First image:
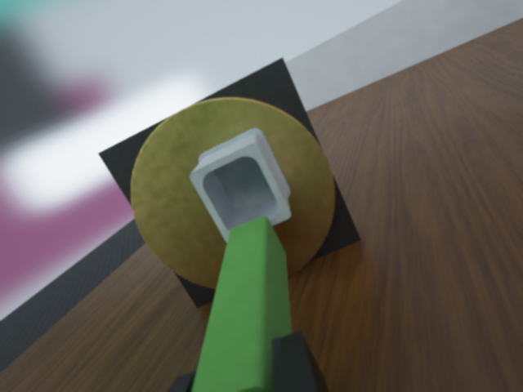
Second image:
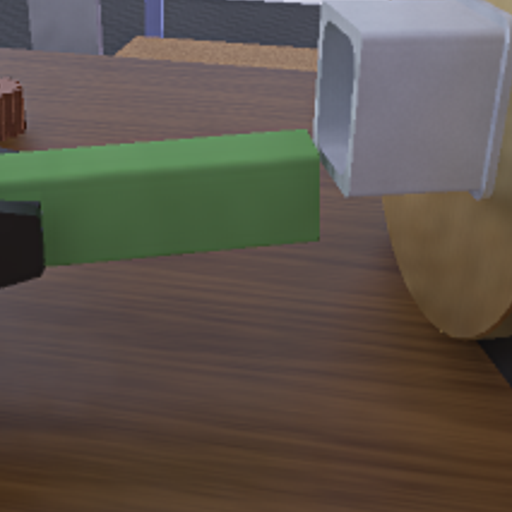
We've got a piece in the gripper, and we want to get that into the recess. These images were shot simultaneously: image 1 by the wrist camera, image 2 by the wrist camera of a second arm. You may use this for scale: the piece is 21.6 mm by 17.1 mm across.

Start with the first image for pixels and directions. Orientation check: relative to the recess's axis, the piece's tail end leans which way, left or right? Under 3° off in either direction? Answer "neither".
neither

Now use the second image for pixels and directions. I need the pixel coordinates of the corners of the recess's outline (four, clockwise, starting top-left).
[324, 15], [356, 44], [345, 182], [316, 142]

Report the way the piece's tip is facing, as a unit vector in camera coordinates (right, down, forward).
[0.99, -0.10, 0.11]

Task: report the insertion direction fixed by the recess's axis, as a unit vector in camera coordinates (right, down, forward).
[0.98, -0.08, 0.18]

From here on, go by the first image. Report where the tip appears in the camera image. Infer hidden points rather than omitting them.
[258, 243]

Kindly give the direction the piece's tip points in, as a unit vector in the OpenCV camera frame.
[0.03, -0.39, 0.92]

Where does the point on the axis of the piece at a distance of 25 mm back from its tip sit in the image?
[255, 280]

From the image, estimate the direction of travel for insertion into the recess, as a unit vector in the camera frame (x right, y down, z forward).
[0.01, -0.32, 0.95]

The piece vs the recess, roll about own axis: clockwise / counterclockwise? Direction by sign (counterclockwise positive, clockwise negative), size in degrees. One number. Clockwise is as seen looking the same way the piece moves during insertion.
-1

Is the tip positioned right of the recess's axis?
yes

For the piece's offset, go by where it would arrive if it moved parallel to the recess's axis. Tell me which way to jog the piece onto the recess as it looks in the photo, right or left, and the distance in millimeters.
Left, 9.1 millimeters

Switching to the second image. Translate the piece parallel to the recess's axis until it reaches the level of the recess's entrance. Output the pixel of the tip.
[325, 184]

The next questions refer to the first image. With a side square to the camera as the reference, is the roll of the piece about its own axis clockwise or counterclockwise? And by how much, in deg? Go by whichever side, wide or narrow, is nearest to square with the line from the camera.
counterclockwise, 28°

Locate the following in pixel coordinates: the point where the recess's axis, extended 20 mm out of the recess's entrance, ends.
[237, 214]

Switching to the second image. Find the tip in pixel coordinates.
[312, 184]

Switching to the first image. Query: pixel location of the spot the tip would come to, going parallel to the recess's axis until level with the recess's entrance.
[258, 239]

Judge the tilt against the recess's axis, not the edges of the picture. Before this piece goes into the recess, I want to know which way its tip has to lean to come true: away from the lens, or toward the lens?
Away from the lens

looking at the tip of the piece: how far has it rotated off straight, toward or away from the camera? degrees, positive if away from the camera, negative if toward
-4°

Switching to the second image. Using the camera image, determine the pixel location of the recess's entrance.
[334, 97]

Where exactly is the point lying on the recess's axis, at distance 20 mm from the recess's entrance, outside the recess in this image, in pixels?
[242, 101]

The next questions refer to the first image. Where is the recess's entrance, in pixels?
[241, 196]

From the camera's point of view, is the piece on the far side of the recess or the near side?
The far side

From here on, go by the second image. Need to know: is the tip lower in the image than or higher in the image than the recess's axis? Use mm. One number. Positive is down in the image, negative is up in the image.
18.6

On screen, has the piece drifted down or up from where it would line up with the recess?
Down
